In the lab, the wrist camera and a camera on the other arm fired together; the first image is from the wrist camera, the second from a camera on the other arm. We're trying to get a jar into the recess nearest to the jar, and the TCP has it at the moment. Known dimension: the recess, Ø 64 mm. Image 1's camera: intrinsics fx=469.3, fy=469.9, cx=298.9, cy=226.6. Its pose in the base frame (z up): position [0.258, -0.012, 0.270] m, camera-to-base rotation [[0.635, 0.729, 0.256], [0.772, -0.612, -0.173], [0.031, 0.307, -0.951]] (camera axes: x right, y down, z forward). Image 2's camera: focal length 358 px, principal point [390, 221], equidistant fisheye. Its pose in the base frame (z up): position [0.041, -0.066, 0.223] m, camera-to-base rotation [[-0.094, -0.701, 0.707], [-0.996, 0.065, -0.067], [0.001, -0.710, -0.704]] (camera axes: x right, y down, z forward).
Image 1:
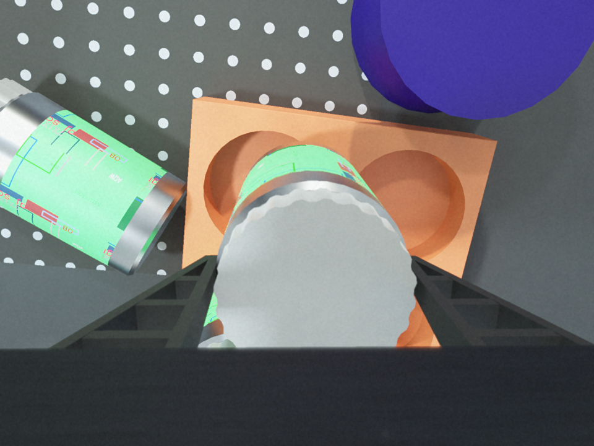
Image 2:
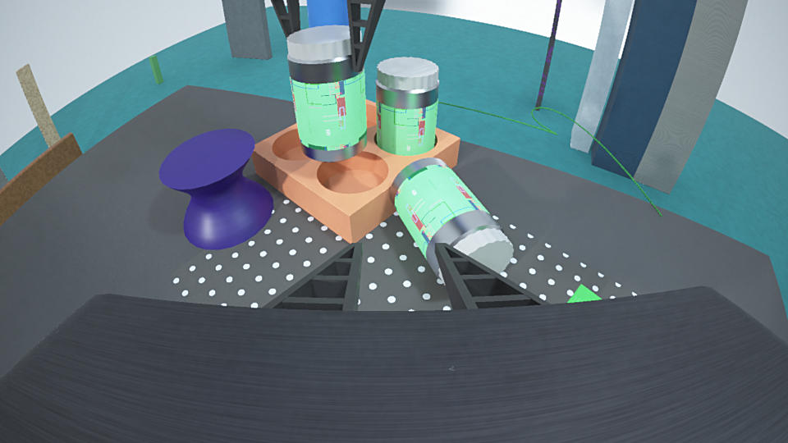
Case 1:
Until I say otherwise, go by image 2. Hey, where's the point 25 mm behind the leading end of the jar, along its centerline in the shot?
[331, 119]
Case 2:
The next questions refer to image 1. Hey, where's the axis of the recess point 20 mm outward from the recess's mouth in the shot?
[264, 203]
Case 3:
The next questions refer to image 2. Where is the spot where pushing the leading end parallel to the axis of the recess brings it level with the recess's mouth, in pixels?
[336, 164]
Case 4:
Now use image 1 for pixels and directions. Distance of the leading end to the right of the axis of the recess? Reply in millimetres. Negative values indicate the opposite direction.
18
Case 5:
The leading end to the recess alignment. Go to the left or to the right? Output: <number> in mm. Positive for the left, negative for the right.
18
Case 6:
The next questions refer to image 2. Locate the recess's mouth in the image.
[352, 170]
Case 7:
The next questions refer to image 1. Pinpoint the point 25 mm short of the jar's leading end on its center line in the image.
[304, 217]
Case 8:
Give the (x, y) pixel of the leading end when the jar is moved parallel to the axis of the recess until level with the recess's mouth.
[300, 191]
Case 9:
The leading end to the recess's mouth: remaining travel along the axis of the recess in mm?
21 mm
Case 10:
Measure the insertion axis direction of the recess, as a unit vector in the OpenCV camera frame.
[-0.03, -0.31, 0.95]
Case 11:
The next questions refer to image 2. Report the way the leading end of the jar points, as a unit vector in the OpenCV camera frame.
[0.00, 0.71, 0.70]
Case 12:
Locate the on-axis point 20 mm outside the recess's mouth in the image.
[351, 151]
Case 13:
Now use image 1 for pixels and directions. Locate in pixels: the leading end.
[302, 202]
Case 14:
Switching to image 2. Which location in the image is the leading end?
[334, 144]
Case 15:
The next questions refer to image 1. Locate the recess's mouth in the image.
[265, 193]
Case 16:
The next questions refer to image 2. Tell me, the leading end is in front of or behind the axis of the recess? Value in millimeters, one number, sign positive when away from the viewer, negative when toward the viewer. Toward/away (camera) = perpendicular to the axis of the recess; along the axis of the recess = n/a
12
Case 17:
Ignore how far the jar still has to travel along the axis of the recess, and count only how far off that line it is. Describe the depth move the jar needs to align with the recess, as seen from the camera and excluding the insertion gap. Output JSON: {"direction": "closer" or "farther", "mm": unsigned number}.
{"direction": "closer", "mm": 12}
